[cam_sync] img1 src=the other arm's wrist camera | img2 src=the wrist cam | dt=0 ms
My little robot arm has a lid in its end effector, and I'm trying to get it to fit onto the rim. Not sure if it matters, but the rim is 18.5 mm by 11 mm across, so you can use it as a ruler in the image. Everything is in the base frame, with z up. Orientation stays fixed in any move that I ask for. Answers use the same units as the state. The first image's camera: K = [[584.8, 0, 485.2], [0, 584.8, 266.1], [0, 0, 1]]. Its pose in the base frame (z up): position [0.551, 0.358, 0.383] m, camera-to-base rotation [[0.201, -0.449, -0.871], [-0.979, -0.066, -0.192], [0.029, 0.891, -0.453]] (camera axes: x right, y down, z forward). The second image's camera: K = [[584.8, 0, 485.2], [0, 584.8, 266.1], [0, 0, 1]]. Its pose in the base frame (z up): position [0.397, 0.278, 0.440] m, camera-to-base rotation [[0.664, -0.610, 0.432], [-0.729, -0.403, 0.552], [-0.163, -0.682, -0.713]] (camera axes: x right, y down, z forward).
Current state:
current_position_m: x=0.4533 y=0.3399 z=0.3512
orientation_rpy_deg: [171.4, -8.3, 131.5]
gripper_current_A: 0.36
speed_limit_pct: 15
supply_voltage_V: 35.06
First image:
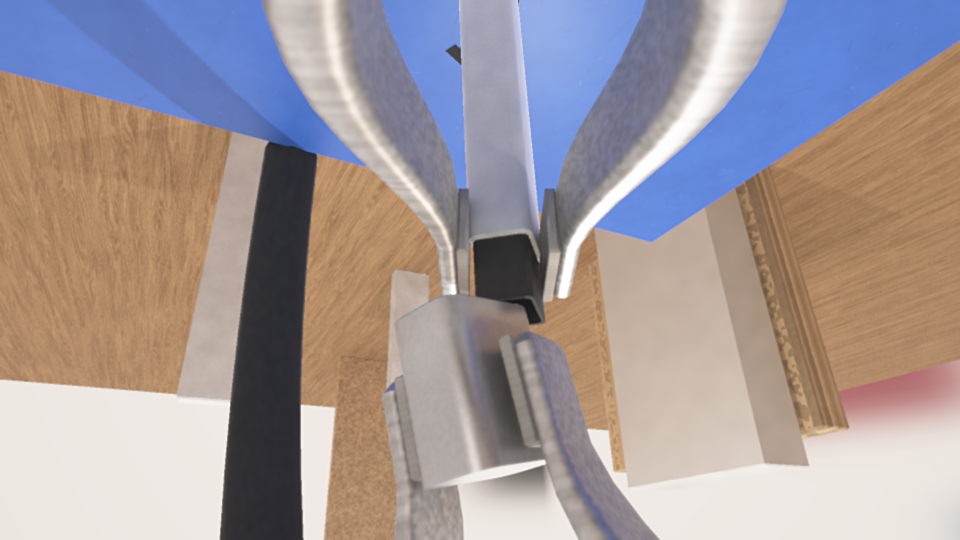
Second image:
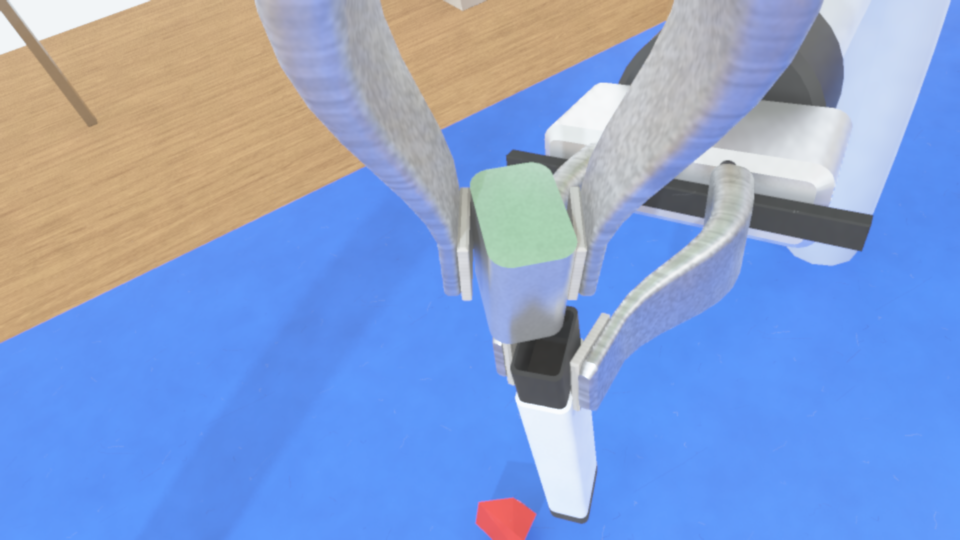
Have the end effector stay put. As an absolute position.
x=0.4533 y=0.3399 z=0.3512
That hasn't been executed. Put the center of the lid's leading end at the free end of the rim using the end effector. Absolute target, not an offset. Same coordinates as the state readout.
x=0.4487 y=0.3290 z=0.3483
